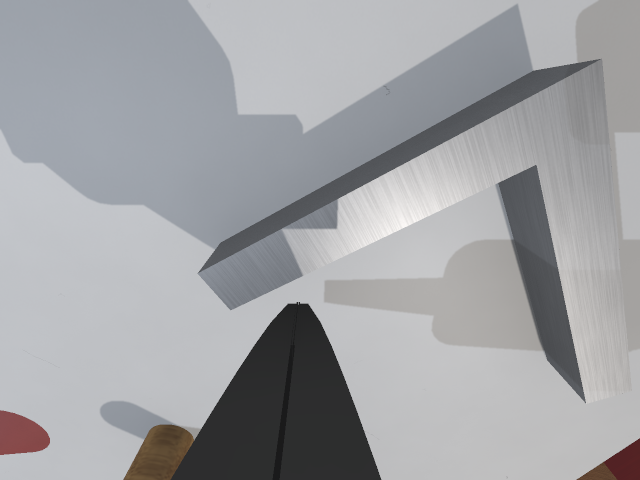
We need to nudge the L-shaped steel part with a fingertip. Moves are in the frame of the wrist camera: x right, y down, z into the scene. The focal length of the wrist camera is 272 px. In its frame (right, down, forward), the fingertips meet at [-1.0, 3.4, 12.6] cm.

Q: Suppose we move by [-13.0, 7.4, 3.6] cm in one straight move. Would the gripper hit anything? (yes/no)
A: no

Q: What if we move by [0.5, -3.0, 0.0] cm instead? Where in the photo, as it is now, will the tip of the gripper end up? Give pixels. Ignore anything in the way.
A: [309, 249]

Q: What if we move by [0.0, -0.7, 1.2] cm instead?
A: [300, 292]

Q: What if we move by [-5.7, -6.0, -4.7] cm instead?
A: [90, 151]

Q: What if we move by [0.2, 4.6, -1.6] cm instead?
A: [299, 437]
